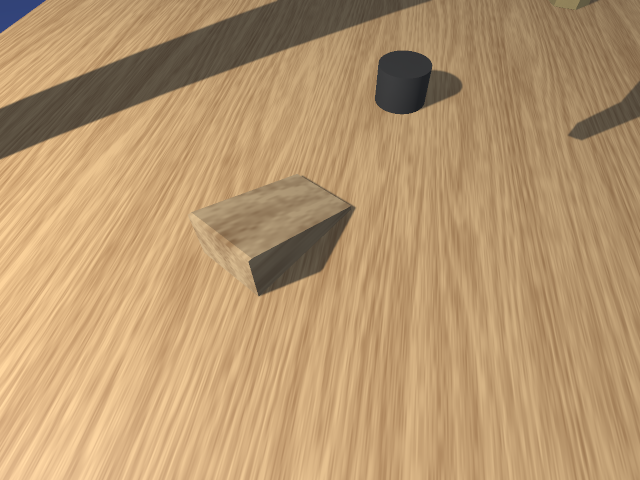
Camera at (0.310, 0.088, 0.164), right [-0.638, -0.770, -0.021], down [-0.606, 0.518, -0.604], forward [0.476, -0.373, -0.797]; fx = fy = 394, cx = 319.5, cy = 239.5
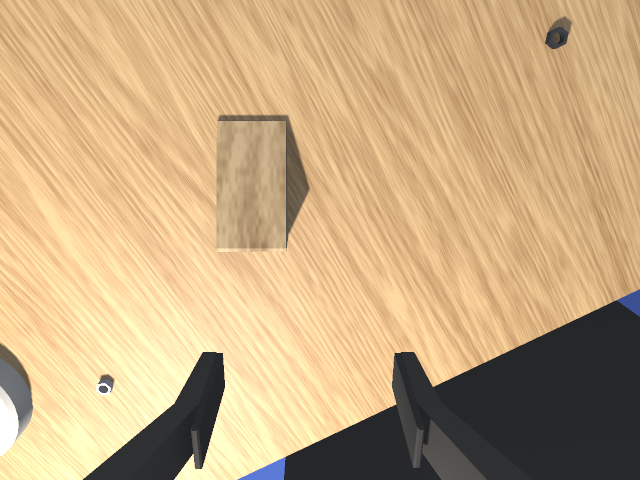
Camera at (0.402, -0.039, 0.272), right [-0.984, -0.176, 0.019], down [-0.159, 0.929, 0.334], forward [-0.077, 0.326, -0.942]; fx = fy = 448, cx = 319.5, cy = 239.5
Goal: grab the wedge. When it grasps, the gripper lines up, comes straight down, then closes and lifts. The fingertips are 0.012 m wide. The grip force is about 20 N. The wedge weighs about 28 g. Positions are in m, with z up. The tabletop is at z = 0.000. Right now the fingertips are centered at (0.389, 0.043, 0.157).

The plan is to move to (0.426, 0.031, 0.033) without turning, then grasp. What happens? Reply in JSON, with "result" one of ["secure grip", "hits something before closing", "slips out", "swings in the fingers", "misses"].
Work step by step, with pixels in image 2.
Open fingertips: (199, 204) and (292, 205)
Their height above the table: 0.033 m
Way in: clear.
Between the pads: nothing. They close 0.011 m short of it.
Answer: {"result": "misses"}
